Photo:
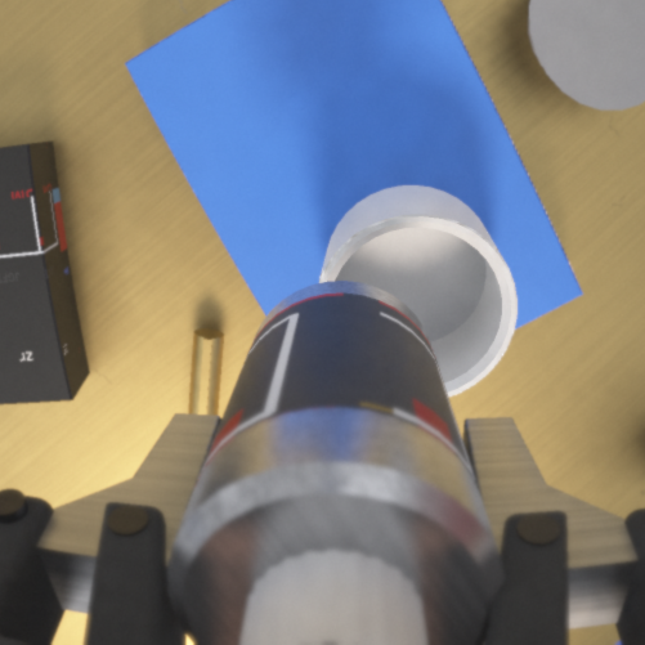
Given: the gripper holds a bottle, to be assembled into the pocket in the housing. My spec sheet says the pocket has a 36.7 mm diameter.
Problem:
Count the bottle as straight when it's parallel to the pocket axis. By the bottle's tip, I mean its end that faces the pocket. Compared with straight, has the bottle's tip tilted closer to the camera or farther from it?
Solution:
Farther from the camera.
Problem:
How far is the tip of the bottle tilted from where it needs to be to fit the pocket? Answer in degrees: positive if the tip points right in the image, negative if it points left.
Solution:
-2°
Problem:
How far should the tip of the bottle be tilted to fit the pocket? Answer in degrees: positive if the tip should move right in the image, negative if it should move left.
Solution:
+2°
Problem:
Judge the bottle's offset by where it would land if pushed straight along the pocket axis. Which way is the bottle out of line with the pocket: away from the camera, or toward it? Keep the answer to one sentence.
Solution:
It is out of line away from the camera.
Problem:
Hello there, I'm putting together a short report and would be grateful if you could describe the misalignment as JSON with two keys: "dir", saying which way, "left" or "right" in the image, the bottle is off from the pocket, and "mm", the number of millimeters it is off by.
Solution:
{"dir": "left", "mm": 14.4}
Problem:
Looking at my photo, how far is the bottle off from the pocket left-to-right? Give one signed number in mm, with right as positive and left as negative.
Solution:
-14.4 mm
